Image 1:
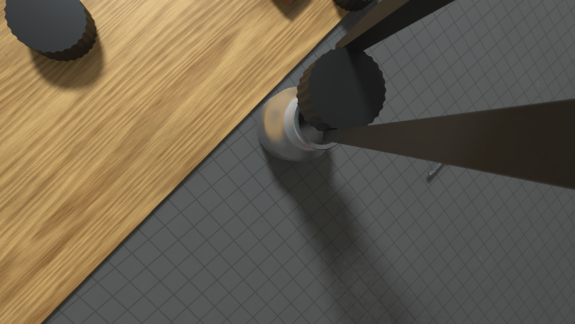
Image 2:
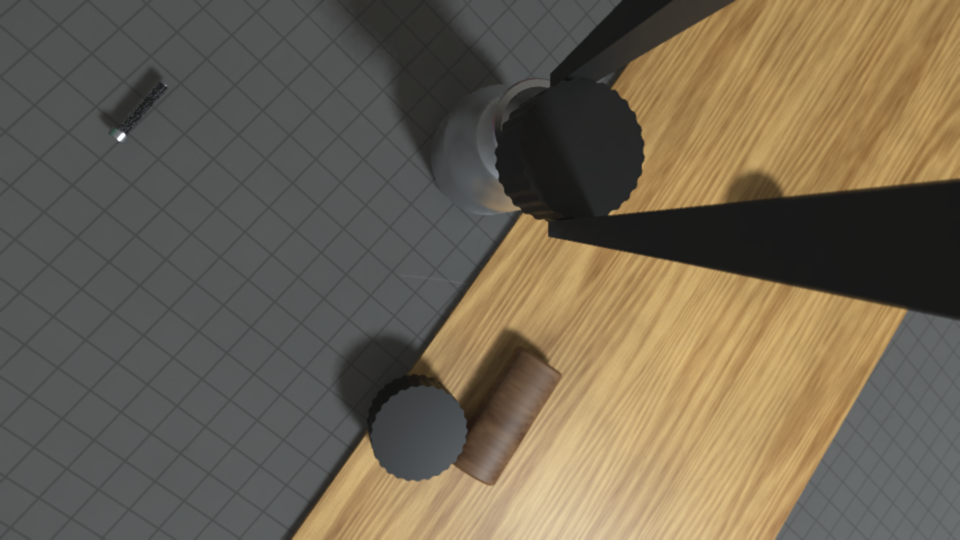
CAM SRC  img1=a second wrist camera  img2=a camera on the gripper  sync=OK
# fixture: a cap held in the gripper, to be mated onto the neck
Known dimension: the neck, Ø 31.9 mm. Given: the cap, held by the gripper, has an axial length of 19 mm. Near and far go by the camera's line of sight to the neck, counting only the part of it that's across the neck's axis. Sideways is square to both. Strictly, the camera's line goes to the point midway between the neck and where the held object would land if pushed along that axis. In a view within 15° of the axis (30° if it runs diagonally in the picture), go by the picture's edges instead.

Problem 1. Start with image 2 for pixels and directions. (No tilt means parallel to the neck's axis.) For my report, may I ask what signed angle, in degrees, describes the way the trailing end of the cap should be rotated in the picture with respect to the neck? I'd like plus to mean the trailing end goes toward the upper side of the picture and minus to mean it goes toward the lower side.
+2°
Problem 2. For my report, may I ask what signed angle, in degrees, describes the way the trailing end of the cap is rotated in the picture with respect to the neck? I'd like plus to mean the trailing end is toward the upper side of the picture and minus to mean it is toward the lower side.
-2°
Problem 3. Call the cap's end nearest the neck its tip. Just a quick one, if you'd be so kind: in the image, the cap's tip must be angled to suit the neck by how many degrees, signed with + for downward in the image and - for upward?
+2°
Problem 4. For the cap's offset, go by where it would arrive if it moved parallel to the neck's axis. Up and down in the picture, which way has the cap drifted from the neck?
Down
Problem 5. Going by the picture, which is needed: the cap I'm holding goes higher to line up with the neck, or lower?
higher
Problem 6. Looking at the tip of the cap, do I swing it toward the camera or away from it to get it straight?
Away
